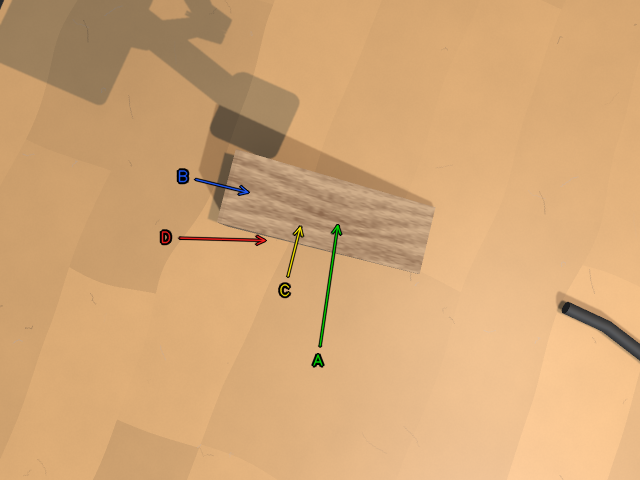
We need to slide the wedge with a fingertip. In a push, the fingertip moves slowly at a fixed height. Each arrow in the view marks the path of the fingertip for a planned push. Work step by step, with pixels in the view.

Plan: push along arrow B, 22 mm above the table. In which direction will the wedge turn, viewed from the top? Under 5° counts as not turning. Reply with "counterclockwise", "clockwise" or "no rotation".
Center of mass: (305, 209)
Path: (195, 179) to (247, 192)
The line of the push goes through the center of mass.
That leaves almost no lever to turn it.
Answer: no rotation
